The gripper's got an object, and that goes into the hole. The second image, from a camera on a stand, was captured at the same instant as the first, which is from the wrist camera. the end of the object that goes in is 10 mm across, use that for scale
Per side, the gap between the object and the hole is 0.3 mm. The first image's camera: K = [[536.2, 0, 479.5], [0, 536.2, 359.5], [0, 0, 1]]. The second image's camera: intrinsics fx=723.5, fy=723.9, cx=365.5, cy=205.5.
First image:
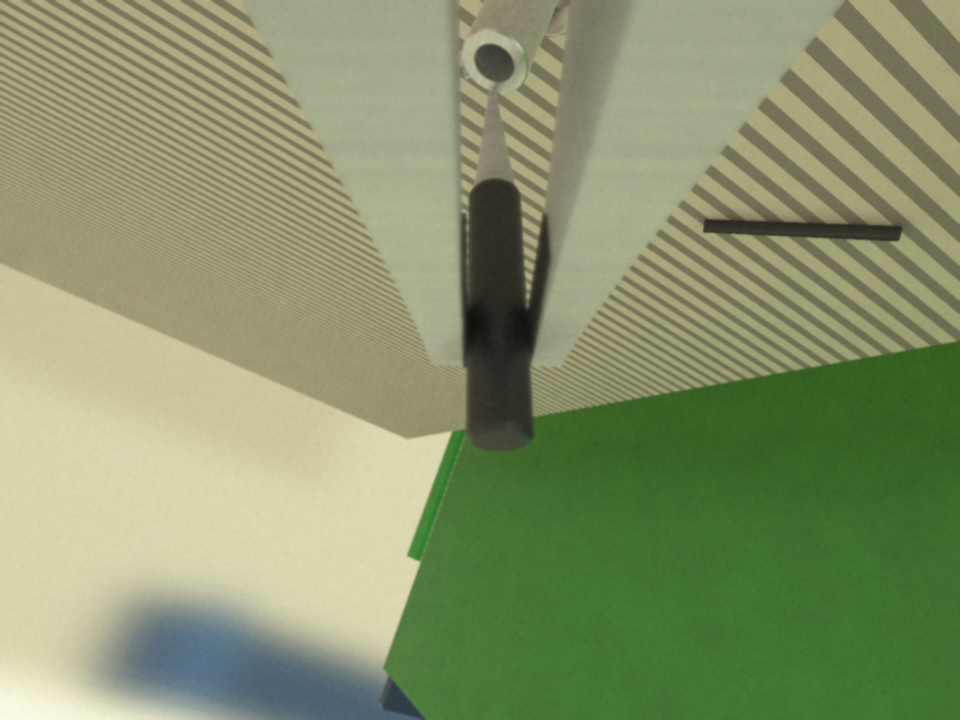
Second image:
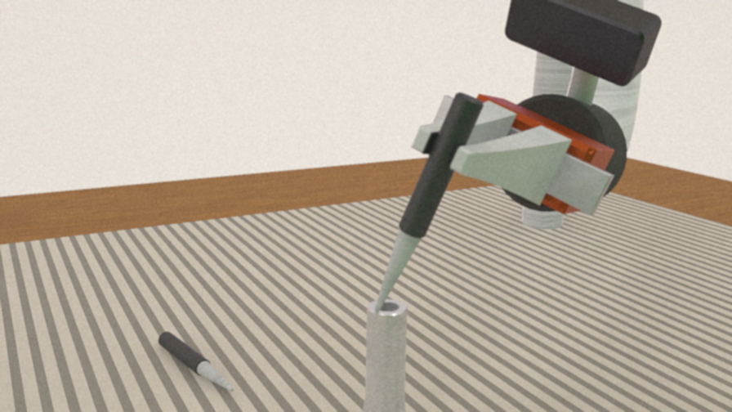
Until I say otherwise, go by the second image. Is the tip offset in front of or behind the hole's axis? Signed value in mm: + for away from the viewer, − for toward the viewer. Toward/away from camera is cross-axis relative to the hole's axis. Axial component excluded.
-7.2
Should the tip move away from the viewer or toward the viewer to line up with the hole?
away
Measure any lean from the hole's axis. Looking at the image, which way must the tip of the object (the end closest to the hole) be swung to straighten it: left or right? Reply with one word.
right
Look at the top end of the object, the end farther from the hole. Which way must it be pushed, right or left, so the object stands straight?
Left
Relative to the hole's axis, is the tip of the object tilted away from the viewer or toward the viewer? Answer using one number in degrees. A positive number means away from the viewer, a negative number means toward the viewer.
2.2
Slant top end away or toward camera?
away
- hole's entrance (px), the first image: [494, 63]
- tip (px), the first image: [492, 93]
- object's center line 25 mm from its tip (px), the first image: [493, 156]
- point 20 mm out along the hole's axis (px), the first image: [467, 122]
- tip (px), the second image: [375, 311]
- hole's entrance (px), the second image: [387, 306]
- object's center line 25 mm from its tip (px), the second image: [398, 260]
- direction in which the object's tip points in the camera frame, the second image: [-0.37, 0.89, 0.28]
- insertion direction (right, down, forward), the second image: [-0.02, 0.97, 0.26]
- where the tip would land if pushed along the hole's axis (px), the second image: [375, 313]
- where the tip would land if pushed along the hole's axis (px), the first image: [493, 92]
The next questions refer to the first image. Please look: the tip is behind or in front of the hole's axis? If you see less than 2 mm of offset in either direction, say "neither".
behind
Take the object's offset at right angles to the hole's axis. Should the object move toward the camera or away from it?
toward
